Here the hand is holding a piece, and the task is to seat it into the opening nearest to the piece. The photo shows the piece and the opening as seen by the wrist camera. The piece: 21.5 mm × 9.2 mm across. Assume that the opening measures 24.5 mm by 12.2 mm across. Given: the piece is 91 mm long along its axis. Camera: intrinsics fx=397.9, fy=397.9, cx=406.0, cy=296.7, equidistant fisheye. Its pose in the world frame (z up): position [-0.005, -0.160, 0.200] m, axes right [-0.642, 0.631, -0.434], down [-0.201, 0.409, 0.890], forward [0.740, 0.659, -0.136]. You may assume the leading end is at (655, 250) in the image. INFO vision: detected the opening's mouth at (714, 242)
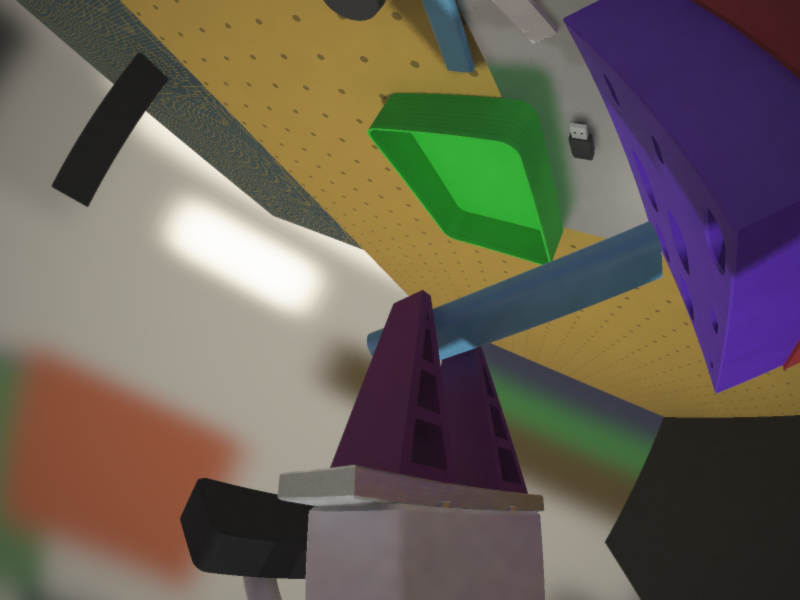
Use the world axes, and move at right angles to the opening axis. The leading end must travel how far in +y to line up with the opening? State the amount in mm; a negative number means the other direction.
+3.3
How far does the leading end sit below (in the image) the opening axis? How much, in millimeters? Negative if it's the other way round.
-4.7
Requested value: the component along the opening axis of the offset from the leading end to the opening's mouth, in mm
18.1 mm
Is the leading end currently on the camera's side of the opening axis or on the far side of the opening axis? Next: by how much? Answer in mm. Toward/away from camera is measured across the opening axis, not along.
camera's side, 1.1 mm
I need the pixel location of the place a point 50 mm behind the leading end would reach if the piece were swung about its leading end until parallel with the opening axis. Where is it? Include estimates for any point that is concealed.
(506, 313)
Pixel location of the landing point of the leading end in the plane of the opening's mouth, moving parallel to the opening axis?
(709, 226)
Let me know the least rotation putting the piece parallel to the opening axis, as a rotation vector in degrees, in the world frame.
[-4, 3, 6]
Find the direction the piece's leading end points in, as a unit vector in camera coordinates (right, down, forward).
[0.85, -0.35, -0.40]
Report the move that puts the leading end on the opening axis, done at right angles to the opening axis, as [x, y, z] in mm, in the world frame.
[-2.1, 3.3, 2.8]
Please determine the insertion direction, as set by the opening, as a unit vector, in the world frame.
[-0.81, 0.00, -0.59]
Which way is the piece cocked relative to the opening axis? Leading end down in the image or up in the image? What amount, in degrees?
down, 1 degree
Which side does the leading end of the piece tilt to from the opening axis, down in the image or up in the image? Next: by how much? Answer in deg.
down, 1 degree
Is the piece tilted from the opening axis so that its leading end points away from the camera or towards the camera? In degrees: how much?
away, 8 degrees
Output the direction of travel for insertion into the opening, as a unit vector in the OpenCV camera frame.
[0.77, -0.36, -0.52]
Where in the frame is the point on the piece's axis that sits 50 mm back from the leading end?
(499, 312)
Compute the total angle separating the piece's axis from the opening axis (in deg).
8 degrees
